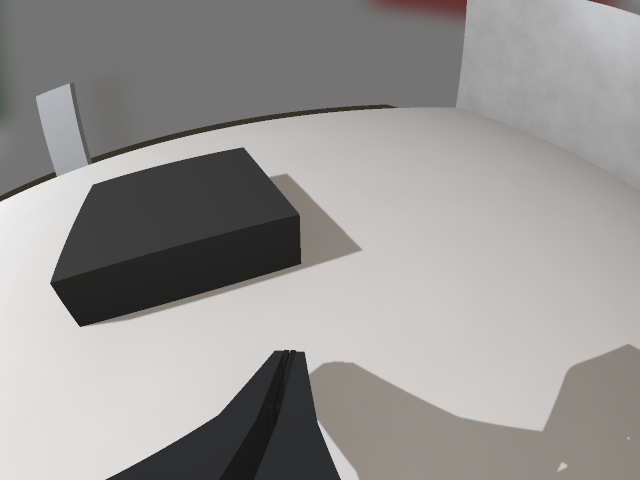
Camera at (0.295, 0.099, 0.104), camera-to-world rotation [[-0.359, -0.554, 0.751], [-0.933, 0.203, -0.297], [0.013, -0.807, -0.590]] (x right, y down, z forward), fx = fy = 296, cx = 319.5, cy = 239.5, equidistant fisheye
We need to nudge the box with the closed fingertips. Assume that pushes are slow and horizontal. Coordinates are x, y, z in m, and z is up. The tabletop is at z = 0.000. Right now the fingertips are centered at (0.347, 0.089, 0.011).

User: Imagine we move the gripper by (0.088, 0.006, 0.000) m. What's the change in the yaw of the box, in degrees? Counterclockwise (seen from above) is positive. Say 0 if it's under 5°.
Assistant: 13

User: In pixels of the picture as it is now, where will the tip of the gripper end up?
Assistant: (234, 234)

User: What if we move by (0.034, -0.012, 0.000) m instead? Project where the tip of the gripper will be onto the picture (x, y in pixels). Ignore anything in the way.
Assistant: (292, 293)

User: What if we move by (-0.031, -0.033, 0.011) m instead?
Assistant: (426, 393)

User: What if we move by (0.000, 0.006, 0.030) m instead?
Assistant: (261, 319)
